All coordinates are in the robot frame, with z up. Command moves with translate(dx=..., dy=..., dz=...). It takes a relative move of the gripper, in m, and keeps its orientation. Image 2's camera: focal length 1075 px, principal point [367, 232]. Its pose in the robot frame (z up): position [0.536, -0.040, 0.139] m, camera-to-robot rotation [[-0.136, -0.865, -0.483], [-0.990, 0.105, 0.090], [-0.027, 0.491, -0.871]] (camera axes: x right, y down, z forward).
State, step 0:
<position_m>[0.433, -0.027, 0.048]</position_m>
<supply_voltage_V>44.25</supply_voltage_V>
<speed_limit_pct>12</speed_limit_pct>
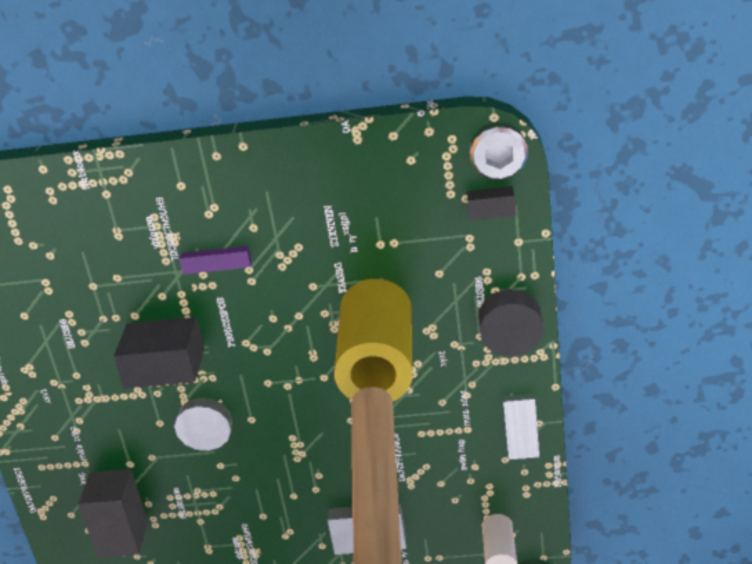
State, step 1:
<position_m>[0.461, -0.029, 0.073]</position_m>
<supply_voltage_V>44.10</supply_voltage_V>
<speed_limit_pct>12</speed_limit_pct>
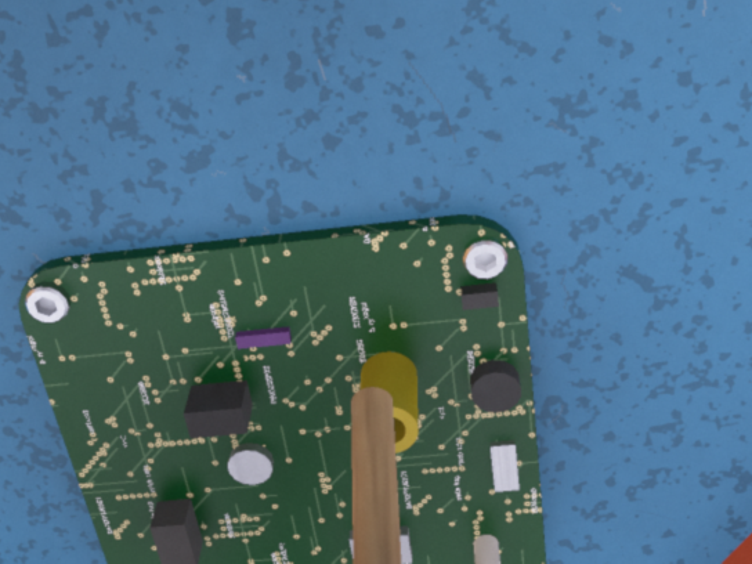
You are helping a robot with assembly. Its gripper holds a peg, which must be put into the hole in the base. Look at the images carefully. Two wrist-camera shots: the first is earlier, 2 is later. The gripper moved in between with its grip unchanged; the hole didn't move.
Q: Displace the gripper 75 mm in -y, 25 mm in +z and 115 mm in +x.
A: translate(dx=0.115, dy=-0.075, dz=0.025)
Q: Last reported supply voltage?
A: 44.10 V
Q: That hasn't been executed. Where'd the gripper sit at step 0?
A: [0.433, -0.027, 0.048]
